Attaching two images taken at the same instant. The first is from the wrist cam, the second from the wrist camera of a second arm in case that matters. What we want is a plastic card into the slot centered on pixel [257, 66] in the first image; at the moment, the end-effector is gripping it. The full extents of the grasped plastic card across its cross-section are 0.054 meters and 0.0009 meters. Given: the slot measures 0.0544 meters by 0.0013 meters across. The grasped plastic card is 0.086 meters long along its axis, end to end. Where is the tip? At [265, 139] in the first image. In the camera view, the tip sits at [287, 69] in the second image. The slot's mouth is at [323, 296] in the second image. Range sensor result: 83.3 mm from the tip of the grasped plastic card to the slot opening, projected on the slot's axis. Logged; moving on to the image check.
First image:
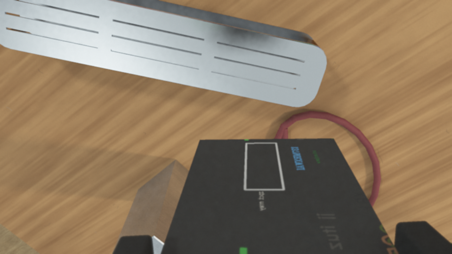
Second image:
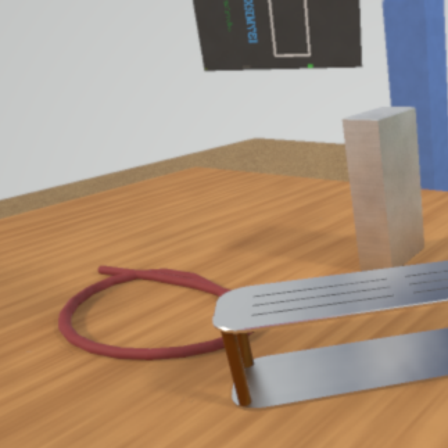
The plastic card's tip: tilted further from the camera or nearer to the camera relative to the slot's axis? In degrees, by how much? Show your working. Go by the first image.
If it were straight, the plastic card would be seen about 29° from end-on
It's seen about 24° from end-on
Its rear end leans 29 - 24 = 5° nearer to the camera, so its tip points further from the camera
So: 5 degrees further

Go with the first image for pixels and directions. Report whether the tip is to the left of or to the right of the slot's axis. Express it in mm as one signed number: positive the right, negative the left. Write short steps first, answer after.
Tip at [265, 139], slot at [257, 66]
Gap along the axis ≈ 83.3 mm
Pushed straight in, it lands at [255, 74]
Its miss has a component of 3.5 px to the left
Scale that way ≈ 1.63 px/mm
Offset = 3.5 / 1.63 = 2.1 mm
So: -2.1

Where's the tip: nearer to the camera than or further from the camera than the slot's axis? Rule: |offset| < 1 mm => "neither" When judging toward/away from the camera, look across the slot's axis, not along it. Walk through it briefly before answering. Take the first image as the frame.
The first image: tip at [265, 139], slot at [257, 66]
The second image: tip at [287, 69], slot at [323, 296]
Let g be the gap along the axis, d the offset away from the first image's camera, and s the offset to the right in the first image
s ≈ -2.1 mm
In the first image it looks 29.5 mm out along the axis: 0.3 g + 0.95 d + 0.02 s = 29.5
In the second image it looks 78.6 mm out along the axis: 0.92 g + 0.36 d - 0.16 s = 78.6
Solving: g = 83.2 mm, d = 4.8 mm
So: Further

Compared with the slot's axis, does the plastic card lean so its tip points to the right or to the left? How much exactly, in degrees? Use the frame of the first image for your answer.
1 degree right

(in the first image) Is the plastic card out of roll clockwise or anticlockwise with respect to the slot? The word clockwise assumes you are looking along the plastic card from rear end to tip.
Anticlockwise

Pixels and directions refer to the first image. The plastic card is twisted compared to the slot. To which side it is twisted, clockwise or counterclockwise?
Counterclockwise

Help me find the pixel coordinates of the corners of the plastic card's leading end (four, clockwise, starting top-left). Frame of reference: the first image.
[203, 139], [330, 138], [329, 140], [203, 141]

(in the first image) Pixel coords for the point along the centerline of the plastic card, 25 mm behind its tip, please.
[268, 168]

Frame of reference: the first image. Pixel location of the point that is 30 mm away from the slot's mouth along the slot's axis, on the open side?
[260, 83]

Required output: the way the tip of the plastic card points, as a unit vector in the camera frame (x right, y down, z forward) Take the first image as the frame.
[0.07, -0.36, 0.93]

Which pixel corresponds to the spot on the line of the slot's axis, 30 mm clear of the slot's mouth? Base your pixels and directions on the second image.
[312, 223]

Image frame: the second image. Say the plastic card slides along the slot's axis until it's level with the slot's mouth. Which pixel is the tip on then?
[322, 291]

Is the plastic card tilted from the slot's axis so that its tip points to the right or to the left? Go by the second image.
Left
